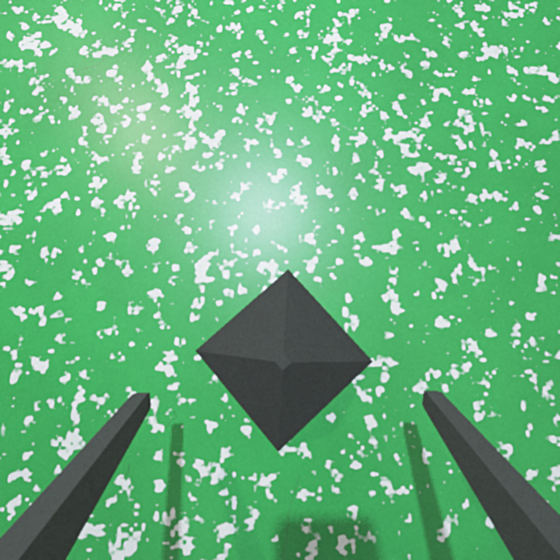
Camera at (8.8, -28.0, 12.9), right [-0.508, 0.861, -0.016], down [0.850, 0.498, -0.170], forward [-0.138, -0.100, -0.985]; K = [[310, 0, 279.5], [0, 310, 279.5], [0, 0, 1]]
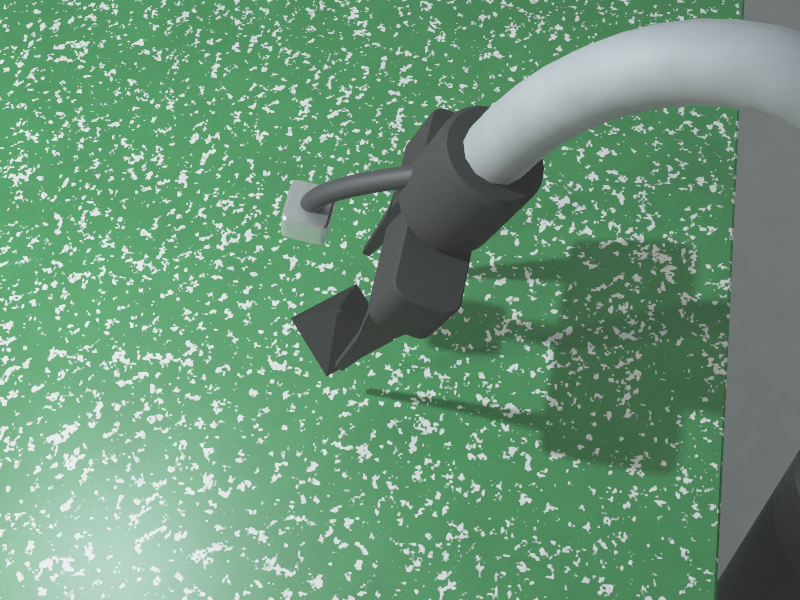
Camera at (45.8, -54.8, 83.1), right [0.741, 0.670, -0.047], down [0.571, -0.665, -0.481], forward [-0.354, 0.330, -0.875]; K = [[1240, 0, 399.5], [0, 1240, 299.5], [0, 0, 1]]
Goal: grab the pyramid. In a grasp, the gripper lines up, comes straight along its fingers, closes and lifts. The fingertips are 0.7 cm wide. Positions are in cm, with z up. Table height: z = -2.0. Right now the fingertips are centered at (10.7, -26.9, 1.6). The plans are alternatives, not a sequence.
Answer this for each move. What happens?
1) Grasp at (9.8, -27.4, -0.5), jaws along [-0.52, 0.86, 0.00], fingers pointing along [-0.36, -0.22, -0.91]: It slips out of the fingers as they lift.
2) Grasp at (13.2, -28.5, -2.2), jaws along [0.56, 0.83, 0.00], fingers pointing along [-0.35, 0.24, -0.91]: A finger hits the table on the way in.
